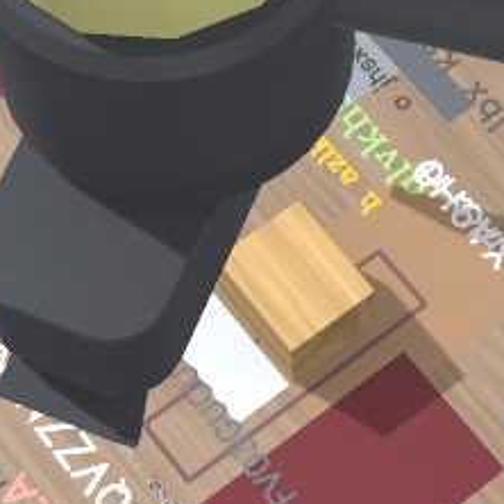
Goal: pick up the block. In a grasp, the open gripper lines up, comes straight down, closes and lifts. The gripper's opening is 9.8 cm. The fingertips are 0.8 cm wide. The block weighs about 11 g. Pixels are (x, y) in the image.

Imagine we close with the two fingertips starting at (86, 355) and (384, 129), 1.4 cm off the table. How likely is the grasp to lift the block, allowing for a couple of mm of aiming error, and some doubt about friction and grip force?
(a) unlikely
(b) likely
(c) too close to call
c
